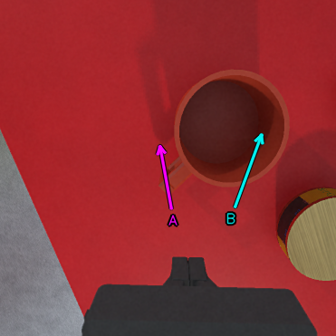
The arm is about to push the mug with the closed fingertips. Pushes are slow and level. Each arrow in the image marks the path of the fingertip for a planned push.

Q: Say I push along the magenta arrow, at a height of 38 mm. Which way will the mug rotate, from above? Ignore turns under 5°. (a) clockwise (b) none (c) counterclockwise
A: a
